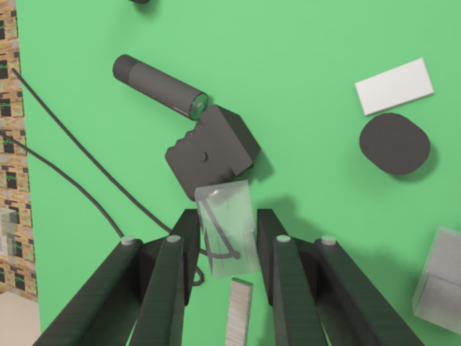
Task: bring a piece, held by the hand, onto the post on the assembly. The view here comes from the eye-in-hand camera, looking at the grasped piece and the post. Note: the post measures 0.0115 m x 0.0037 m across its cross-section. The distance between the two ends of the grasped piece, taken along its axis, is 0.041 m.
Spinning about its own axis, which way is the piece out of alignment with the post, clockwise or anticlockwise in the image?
It's out anticlockwise.
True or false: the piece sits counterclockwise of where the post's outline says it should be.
True.
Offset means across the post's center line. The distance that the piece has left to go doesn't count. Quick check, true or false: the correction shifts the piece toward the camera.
False
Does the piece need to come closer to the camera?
No.
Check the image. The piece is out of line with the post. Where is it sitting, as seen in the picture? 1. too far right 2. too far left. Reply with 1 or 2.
2
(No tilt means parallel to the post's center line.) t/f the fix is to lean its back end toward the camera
false
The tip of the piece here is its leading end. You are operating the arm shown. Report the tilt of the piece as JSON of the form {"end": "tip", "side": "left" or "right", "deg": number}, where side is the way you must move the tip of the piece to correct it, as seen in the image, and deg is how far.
{"end": "tip", "side": "left", "deg": 14}
